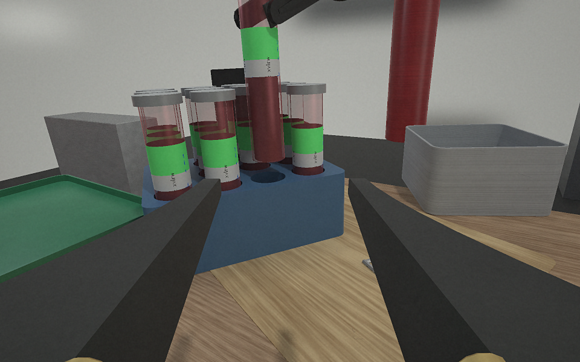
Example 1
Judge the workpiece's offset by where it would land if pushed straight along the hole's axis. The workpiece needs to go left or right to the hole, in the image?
Left
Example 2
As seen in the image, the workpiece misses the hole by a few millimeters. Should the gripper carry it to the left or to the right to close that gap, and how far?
To the left, 1.7 mm
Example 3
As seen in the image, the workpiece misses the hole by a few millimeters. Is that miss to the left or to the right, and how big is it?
To the right, 1.7 mm
